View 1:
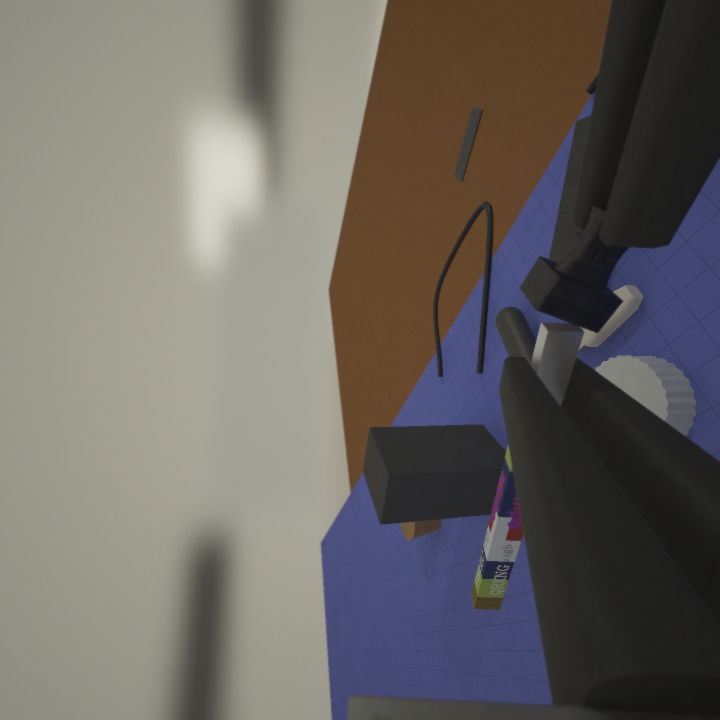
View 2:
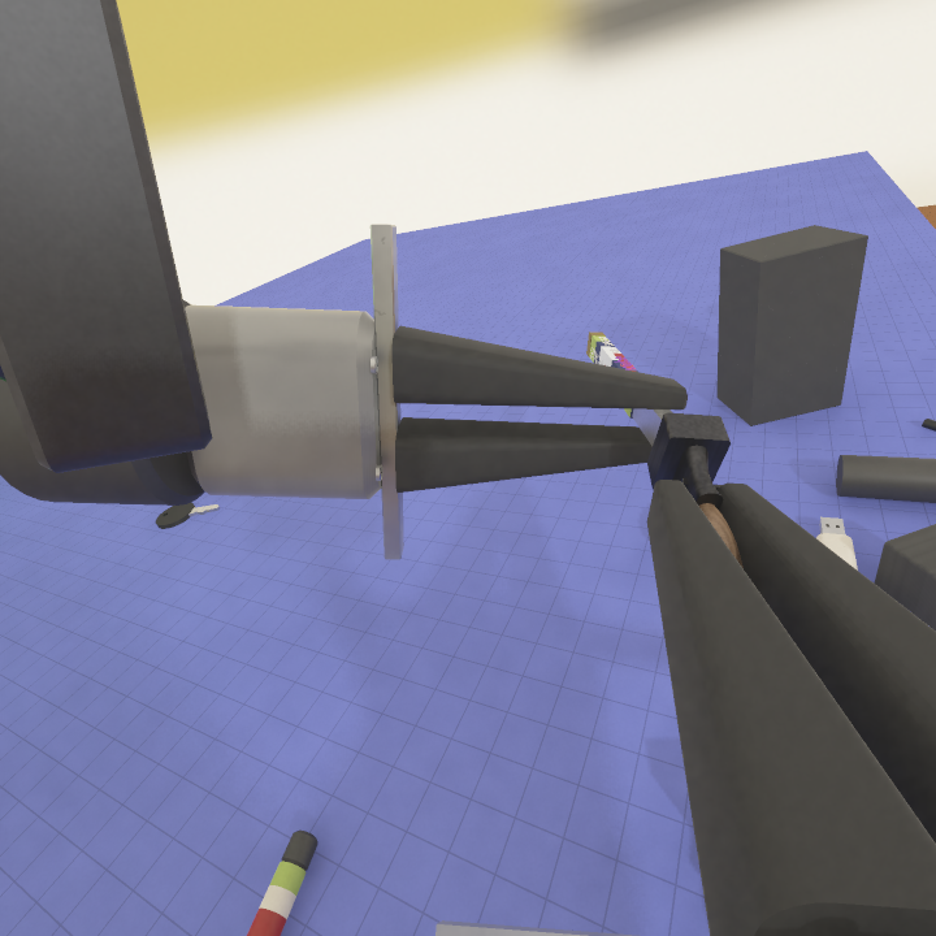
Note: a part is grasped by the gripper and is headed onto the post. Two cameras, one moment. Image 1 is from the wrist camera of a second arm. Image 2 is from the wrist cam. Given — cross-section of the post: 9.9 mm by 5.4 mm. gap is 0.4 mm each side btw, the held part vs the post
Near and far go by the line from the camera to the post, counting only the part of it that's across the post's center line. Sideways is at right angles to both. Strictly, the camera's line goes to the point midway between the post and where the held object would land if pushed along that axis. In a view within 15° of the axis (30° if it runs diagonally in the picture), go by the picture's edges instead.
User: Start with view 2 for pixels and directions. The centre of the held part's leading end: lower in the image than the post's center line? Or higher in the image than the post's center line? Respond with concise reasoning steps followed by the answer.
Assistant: Leading end at [682, 441], post at [672, 442]
Gap along the axis ≈ 4.9 mm
Pushed straight on, it lands at [677, 434]
Its miss has a component of 7.5 px up in the image
Scale that way ≈ 3.32 px/mm
Offset = 7.5 / 3.32 = 2.3 mm
Final answer: higher
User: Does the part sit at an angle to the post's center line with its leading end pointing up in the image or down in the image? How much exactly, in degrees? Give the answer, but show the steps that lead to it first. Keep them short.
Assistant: Leading end at [682, 441]
20 mm back along its center line: [697, 495]
If it were straight, that would be at [708, 472]
The difference has a component of 25.5 px down in the image
At about 3.75 px/mm, that's 25.5 / 3.75 = 6.8 mm
Its rear end leans asin(6.8 / 20) = 20° that way, so its leading end points up in the image
Final answer: 20 degrees up
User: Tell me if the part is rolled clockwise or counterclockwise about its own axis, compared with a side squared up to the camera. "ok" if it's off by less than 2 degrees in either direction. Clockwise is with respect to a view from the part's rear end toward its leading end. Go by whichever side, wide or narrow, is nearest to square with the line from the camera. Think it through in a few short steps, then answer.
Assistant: Across its leading end, its midline runs from [654, 439] to [710, 443]
Square to the camera, that would run from [654, 448] to [711, 433]
So it's rolled about 26° clockwise
Final answer: clockwise
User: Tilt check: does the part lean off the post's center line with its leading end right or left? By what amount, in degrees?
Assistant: 3 degrees right
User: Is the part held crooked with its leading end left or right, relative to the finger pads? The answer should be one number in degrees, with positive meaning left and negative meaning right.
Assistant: -2
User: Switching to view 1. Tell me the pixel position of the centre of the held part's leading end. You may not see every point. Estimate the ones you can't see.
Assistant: [557, 309]
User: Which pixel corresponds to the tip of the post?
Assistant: [562, 327]
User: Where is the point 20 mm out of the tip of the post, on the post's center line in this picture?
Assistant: [582, 256]
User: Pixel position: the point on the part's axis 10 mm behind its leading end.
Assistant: [579, 277]
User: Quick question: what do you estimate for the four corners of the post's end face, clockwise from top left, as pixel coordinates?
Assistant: [541, 322], [576, 323], [584, 331], [547, 331]
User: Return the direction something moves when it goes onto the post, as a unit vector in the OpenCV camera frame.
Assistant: [0.00, 0.86, 0.51]
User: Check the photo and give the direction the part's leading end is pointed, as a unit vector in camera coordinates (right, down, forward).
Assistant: [-0.34, 0.78, 0.52]
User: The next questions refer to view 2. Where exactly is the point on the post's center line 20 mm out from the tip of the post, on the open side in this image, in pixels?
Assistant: [696, 472]
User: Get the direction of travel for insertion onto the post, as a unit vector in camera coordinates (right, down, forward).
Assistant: [0.05, -0.41, 0.91]
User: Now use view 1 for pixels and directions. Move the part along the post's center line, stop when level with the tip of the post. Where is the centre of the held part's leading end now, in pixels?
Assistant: [552, 325]
